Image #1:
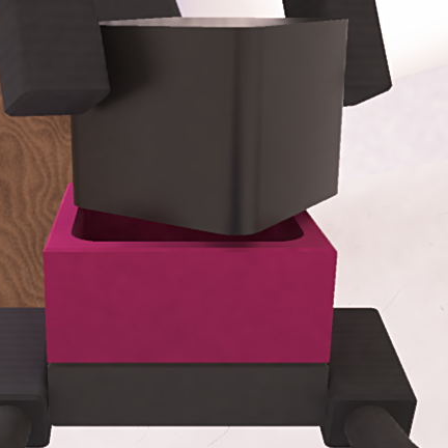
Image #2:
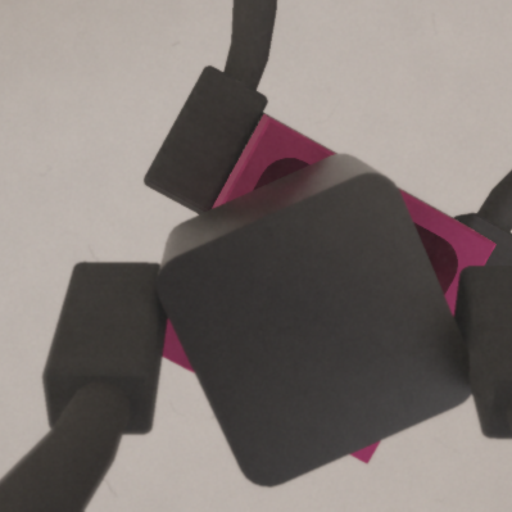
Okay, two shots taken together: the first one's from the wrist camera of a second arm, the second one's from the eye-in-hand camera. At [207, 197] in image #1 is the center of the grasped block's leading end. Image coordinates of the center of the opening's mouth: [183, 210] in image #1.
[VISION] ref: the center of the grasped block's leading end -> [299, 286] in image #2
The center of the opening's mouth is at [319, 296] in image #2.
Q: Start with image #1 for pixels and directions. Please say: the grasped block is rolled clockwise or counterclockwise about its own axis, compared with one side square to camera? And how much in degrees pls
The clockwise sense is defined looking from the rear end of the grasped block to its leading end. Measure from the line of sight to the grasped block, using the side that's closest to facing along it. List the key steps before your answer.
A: Across its leading end, its midline runs from [127, 184] to [300, 212]
Square to the camera, that would run from [106, 196] to [311, 197]
So it's rolled about 32° clockwise
=> clockwise, 32°
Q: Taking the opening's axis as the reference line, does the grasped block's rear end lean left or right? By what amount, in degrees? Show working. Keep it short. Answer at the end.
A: Leading end at [207, 197]
20 mm back along its center line: [209, 46]
If it were straight, that would be at [211, 46]
The difference has a component of 2.3 px left
At about 7.77 px/mm, that's 2.3 / 7.77 = 0.3 mm
Its rear end leans asin(0.3 / 20) = 1° that way, so its leading end points right
=> left, 1°
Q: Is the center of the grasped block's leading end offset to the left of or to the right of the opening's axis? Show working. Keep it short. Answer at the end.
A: Leading end at [207, 197], opening at [183, 210]
Gap along the axis ≈ 1.9 mm
Pushed straight in, it lands at [207, 210]
Its miss has a component of 24.1 px right
Scale that way ≈ 7.3 px/mm
Offset = 24.1 / 7.3 = 3.3 mm
=> right
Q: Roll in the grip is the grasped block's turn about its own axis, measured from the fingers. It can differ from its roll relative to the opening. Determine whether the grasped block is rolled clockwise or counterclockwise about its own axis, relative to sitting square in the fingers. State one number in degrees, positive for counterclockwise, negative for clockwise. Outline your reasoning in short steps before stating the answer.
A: Across its leading end, its midline runs from [127, 184] to [300, 212]
Square in the fingers, that would run from [157, 178] to [269, 220]
So it's rolled about 24° counterclockwise
=> +24
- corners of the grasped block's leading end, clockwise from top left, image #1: [62, 204], [180, 167], [346, 190], [245, 238]
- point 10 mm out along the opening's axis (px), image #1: [184, 138]
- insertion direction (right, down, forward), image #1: [0.00, 0.95, 0.30]
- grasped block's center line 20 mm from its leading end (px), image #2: [315, 325]
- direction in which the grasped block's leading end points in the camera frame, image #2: [-0.05, -0.14, 0.99]
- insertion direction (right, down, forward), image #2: [-0.04, -0.13, 0.99]
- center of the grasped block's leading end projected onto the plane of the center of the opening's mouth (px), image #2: [298, 283]
